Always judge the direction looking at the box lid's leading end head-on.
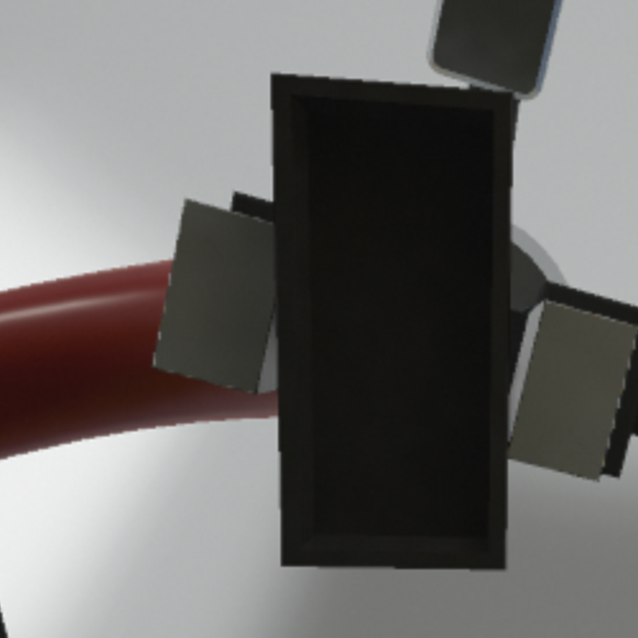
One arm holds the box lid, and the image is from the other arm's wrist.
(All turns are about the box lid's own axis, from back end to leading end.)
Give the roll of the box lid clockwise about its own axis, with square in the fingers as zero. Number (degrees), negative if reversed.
-13
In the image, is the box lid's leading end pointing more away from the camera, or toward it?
Toward
